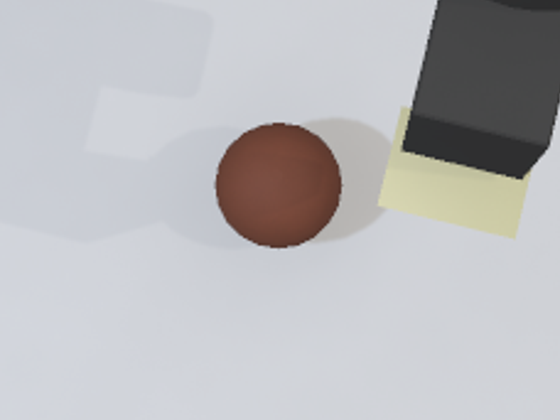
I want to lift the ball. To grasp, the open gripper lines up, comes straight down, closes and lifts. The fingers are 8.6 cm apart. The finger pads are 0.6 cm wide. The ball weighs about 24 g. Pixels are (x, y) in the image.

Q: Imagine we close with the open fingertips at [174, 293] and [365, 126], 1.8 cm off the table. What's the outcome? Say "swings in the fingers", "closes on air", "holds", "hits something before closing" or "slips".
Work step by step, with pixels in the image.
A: Way in: clear.
The fingers overlap it by 2.4 cm from their tips.
Width at the pads: 4.2 cm
Once gripped, the pads press on it head-on.
Weight: about 24 g
Center of mass: [278, 185], 0.4 cm horizontally from the middle of where it's gripped
The pads can hold that.
Answer: holds
